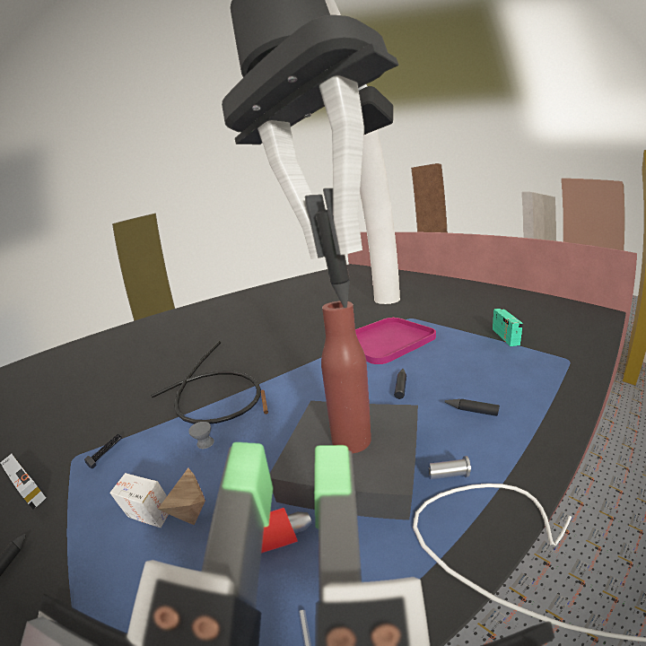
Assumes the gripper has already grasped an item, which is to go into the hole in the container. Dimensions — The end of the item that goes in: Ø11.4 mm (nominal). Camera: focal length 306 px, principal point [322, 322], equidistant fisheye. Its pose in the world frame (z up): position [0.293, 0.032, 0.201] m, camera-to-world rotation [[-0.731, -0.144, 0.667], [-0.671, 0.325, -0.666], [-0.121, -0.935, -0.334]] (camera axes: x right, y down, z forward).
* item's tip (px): [345, 307]
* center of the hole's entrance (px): [337, 305]
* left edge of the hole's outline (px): [327, 306]
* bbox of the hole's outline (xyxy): [327, 302, 347, 308]
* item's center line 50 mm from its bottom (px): [328, 227]
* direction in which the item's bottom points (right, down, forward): [0.21, 0.90, 0.38]
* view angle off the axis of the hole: 73°
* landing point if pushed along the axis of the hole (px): [345, 308]
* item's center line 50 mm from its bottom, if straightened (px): [336, 225]
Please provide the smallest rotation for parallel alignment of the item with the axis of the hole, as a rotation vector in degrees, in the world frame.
[6, -2, 0]
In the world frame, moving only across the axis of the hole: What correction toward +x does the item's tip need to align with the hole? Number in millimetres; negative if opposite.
9.1
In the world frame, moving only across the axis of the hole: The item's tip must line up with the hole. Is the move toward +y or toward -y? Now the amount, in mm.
-y, 3.0 mm
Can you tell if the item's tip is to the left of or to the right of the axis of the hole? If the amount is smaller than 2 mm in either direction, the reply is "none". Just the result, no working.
right
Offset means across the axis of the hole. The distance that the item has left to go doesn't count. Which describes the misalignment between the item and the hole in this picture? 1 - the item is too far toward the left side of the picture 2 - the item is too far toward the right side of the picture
2
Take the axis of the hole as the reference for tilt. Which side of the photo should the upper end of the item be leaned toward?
The right.
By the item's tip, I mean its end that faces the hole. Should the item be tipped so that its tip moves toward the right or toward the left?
Its tip should move toward the left.
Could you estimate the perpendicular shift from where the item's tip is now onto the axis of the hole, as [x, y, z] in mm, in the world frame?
[9.1, -3.0, 0.0]
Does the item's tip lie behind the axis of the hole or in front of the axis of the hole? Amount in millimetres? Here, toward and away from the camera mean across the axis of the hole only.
Unclear from this view: probably between 13.0 mm in front and 3.0 mm in front. A closer look or another angle would help.
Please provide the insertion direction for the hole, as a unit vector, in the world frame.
[0.00, 0.00, -1.00]
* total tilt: 6°
